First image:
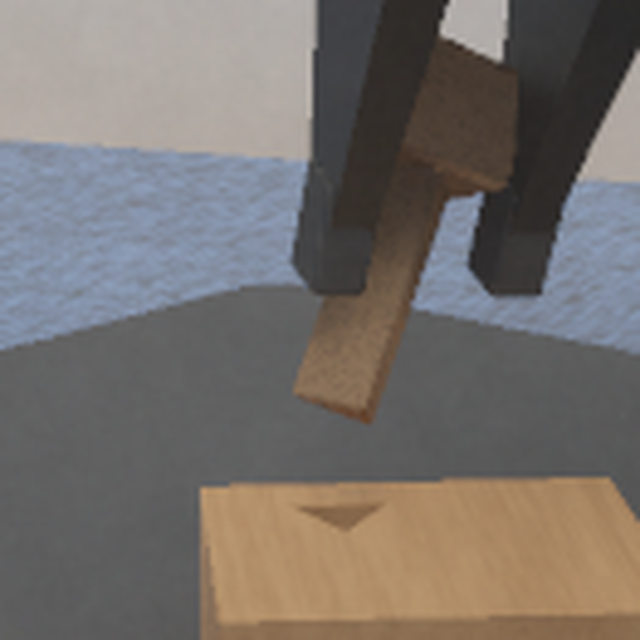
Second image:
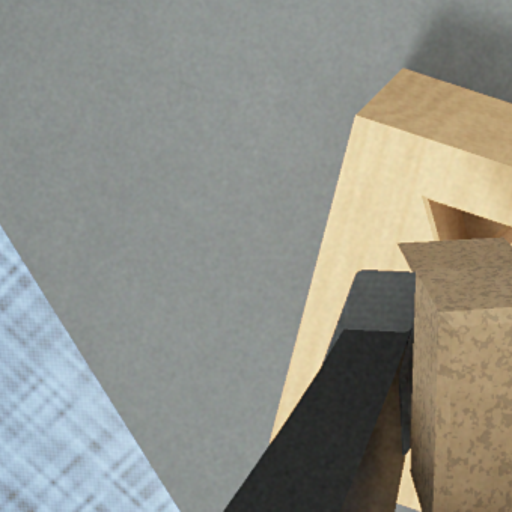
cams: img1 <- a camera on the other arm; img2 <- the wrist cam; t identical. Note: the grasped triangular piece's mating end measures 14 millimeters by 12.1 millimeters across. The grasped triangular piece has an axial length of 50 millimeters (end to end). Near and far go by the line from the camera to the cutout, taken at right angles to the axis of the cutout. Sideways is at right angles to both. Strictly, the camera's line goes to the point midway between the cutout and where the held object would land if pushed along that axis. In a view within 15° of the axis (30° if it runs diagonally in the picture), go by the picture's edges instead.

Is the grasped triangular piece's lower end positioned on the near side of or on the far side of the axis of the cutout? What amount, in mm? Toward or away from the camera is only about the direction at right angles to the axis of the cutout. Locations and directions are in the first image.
far side, 3 mm
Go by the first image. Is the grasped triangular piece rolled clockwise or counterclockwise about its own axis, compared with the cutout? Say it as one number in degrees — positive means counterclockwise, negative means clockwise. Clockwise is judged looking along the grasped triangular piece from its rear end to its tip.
14
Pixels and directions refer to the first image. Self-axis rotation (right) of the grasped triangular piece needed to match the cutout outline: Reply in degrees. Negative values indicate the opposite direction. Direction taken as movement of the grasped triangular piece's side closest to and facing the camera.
-14
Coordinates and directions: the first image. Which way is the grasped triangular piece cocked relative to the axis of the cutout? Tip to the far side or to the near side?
near side
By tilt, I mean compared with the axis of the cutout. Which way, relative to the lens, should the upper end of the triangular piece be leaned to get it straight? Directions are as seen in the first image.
Toward the lens
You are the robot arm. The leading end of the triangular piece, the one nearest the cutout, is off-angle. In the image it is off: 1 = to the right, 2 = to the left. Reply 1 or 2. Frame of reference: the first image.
2
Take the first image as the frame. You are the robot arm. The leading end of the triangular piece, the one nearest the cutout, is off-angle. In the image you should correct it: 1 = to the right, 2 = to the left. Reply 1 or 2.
1
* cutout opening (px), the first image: (340, 510)
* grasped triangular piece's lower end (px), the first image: (342, 411)
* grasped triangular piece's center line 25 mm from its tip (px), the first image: (398, 242)
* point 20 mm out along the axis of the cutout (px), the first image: (346, 376)
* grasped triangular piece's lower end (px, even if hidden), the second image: (449, 270)
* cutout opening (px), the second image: (468, 242)
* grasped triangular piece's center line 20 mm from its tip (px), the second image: (479, 314)
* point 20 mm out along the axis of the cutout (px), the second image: (430, 316)
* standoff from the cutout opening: 14 mm
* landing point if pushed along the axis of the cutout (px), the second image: (473, 222)
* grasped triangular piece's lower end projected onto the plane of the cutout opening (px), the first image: (337, 504)
